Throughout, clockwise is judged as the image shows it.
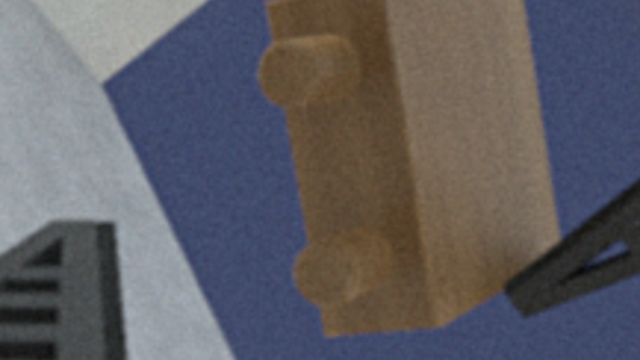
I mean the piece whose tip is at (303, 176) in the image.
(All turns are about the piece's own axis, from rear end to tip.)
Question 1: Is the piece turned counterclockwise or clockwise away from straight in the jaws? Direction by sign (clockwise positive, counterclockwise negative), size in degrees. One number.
+32
